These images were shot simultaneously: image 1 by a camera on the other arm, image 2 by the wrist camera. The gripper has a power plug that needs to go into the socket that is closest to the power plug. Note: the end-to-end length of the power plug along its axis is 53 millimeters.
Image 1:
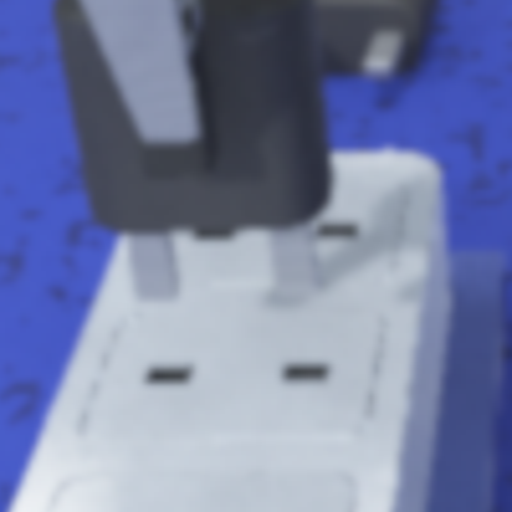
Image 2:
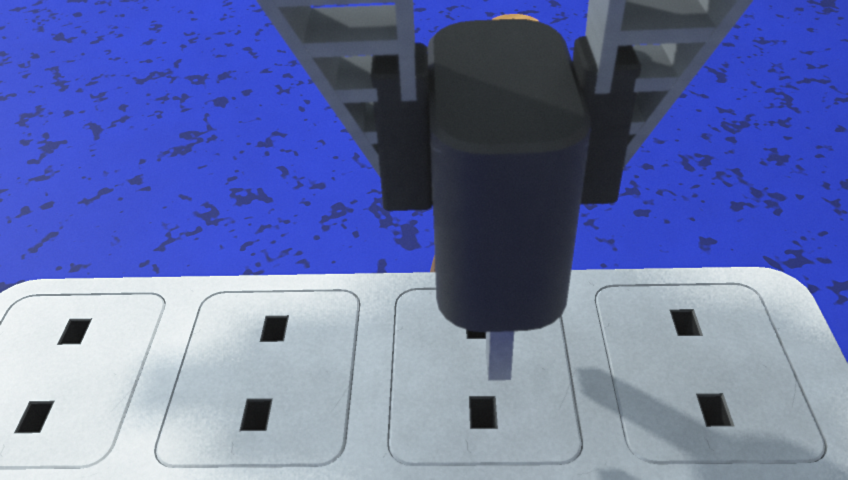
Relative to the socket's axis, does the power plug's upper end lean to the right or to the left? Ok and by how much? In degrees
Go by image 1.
0°
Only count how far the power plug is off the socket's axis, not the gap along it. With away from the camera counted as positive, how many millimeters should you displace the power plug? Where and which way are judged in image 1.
-2 mm
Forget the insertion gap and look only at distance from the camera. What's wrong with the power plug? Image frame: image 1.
Too far from the camera.
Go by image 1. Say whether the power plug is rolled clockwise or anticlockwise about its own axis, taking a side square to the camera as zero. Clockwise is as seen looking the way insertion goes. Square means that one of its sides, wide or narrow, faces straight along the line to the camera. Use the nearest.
clockwise
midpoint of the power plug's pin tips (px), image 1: (228, 295)
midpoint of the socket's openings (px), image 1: (237, 373)
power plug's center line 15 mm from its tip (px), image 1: (216, 212)
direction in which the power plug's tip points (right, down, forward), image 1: [0.05, 0.84, 0.54]
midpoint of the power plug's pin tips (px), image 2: (493, 321)
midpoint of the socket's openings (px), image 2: (480, 366)
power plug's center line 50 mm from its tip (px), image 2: (502, 90)
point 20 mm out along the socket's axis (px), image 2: (482, 297)
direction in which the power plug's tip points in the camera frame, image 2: [0.04, 0.74, 0.67]
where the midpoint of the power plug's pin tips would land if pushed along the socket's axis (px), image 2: (491, 366)
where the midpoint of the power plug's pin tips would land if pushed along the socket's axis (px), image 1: (239, 365)
